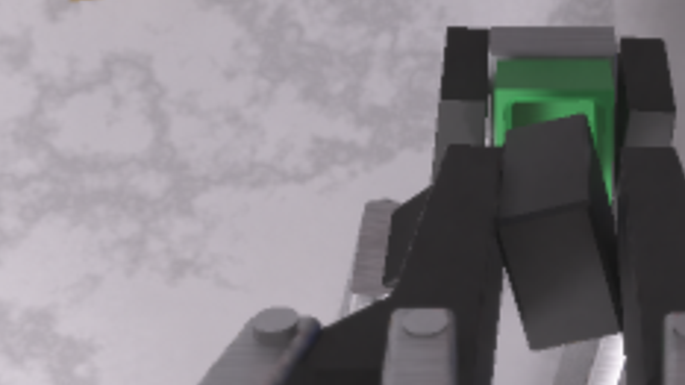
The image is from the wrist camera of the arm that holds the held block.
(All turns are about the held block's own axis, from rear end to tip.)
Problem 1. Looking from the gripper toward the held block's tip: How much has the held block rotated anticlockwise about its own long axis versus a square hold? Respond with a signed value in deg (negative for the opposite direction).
15
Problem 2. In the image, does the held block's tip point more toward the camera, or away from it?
away
